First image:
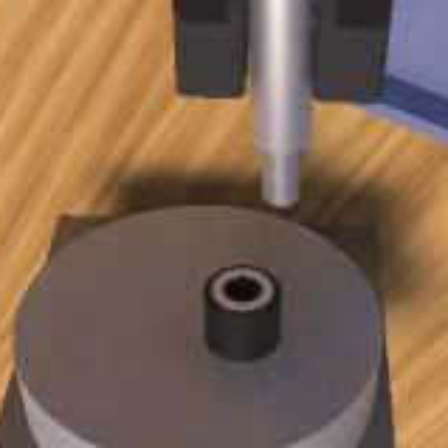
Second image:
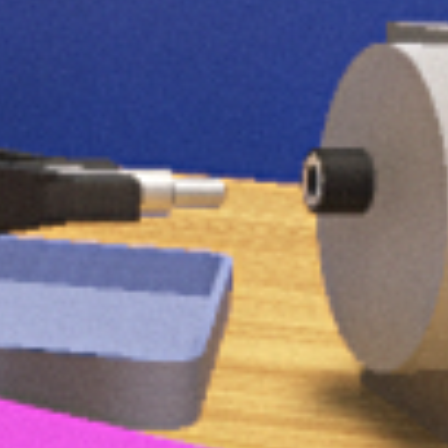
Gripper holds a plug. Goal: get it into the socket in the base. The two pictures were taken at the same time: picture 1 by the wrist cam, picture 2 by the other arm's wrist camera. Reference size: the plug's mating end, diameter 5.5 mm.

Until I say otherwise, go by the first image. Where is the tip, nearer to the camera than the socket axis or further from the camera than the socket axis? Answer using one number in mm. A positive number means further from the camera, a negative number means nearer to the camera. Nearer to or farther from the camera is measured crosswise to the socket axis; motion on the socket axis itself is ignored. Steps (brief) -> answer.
The first image: tip at (281, 199), socket at (242, 289)
The second image: tip at (223, 194), socket at (312, 181)
Let g be the gap along the axis, d the offset away from the first image's camera, and s the offset to the right in the first image
s ≈ 5.6 mm
In the first image it looks 13.5 mm out along the axis: 0.74 g + 0.67 d - 0.02 s = 13.5
In the second image it looks 2.7 mm across the axis (down is positive): 0.99 d - 0.14 s = 2.7
Solving: g = 15.2 mm, d = 3.5 mm
=> 3.5

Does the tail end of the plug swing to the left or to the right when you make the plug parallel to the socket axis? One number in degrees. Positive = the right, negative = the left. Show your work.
Tip at (281, 199)
30 mm back along its center line: (281, 10)
If it were straight, that would be at (289, 9)
The difference has a component of 8.4 px to the left
At about 7.88 px/mm, that's 8.4 / 7.88 = 1.1 mm
Its tail end leans asin(1.1 / 30) = 2° that way, so its tip points to the right
=> 2
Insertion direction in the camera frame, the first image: [-0.03, 0.73, 0.68]
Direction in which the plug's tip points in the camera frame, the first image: [0.01, 0.73, 0.68]
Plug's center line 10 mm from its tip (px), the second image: (172, 193)
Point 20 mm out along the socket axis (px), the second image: (208, 179)
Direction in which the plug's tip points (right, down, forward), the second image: [0.92, 0.04, 0.38]
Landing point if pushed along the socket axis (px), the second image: (300, 194)
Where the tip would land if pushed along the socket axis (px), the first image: (278, 275)

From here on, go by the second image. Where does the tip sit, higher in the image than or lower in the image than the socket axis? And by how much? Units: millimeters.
Lower, 2.6 mm

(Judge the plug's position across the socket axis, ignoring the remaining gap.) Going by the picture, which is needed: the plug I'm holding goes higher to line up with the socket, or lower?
higher

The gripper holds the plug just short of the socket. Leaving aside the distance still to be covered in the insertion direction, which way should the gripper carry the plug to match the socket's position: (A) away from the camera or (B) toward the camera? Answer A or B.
B

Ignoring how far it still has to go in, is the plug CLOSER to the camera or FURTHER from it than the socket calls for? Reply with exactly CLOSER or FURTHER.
FURTHER
